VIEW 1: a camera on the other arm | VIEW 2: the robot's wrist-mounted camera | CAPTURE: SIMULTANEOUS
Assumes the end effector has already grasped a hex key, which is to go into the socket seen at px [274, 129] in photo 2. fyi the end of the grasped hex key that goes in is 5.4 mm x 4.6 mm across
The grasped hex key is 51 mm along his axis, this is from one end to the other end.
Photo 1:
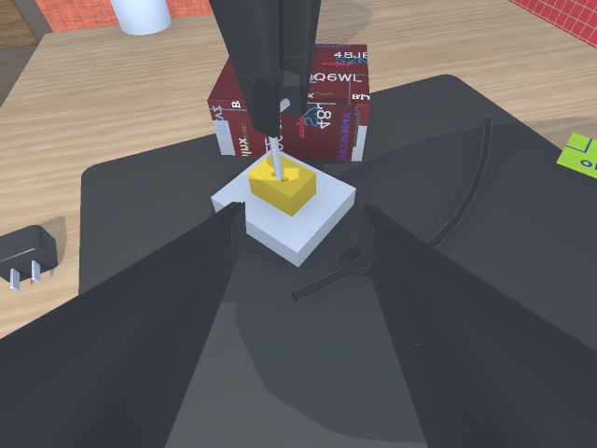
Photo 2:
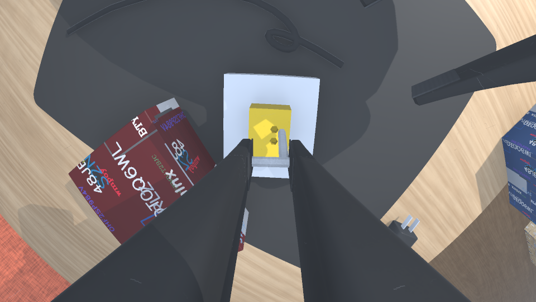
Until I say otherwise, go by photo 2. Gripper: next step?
Tilt the hex key's back end 4 degrees nearer to the camera, pivoting on its tip. Shift the hex key 5.2 mm to the left. Then guide it straight in.
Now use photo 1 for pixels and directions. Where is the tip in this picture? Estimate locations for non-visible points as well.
(279, 177)
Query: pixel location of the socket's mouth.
(284, 179)
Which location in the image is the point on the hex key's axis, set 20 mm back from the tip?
(275, 154)
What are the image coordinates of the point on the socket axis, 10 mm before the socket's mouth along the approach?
(283, 168)
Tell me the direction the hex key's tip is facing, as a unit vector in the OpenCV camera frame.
[0.08, 0.66, 0.75]
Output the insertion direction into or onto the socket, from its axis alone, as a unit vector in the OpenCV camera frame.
[0.03, 0.63, 0.78]
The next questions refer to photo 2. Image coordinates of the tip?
(281, 131)
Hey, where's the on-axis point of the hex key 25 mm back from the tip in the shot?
(282, 145)
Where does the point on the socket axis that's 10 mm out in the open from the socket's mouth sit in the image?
(274, 133)
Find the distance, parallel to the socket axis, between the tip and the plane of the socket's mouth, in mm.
5.8 mm
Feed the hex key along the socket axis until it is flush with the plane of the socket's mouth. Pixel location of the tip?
(281, 129)
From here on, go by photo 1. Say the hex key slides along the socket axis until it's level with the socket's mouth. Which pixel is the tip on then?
(279, 183)
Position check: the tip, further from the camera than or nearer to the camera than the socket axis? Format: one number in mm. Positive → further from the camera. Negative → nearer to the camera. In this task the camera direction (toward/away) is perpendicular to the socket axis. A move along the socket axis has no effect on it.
-3.9
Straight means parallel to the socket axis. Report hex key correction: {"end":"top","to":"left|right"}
{"end":"top","to":"right"}
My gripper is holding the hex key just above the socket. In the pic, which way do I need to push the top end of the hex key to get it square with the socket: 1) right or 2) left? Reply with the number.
1
